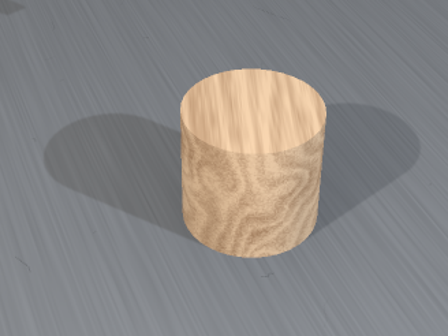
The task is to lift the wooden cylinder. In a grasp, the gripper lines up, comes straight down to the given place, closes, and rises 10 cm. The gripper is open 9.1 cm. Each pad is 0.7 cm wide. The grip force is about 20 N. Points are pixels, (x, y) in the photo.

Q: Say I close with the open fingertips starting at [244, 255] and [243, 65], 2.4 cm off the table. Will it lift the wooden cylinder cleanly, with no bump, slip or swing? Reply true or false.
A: true
